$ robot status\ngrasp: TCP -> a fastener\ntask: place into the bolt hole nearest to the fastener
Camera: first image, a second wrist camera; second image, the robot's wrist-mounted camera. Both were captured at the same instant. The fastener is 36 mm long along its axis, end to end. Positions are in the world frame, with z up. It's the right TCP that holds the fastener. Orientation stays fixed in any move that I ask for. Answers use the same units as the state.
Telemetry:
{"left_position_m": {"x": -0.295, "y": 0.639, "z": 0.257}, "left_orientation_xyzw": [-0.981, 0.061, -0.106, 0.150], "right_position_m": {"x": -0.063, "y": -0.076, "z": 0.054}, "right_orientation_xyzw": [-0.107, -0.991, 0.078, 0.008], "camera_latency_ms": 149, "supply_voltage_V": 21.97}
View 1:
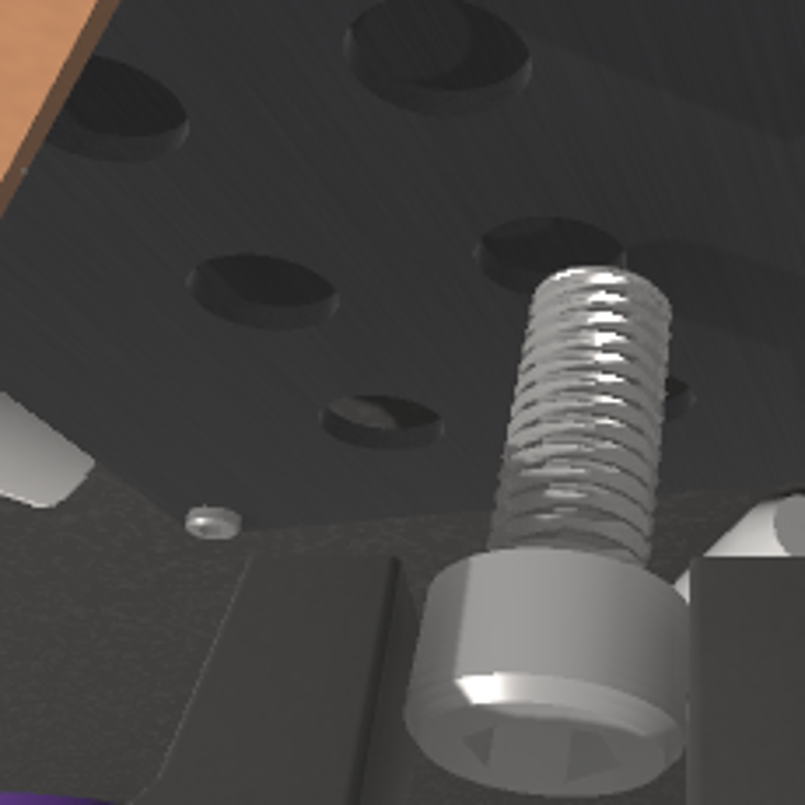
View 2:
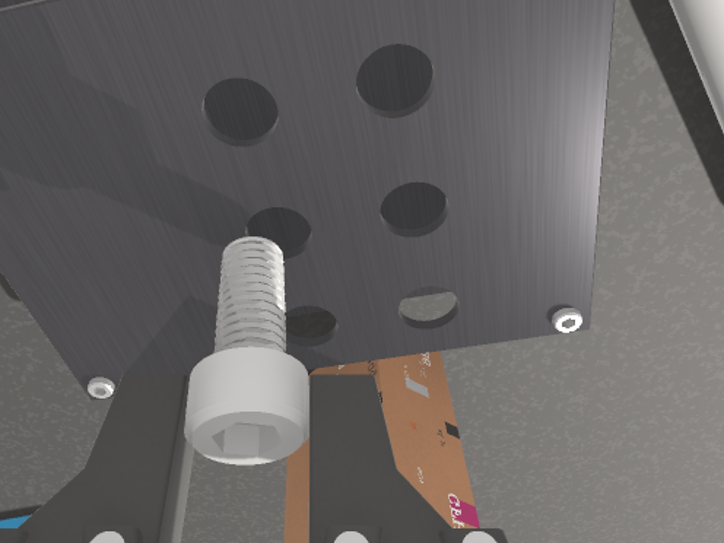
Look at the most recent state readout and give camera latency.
149 ms
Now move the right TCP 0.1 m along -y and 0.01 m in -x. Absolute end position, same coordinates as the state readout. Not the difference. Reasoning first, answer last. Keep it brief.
Now at {"x": -0.063, "y": -0.076, "z": 0.054}
Move by {"x": -0.010, "y": -0.100, "z": 0.000}
x: -0.063 - 0.010 = -0.073
y: -0.076 - 0.100 = -0.176
z: 0.054 + 0.000 = 0.054
Answer: {"x": -0.073, "y": -0.176, "z": 0.054}
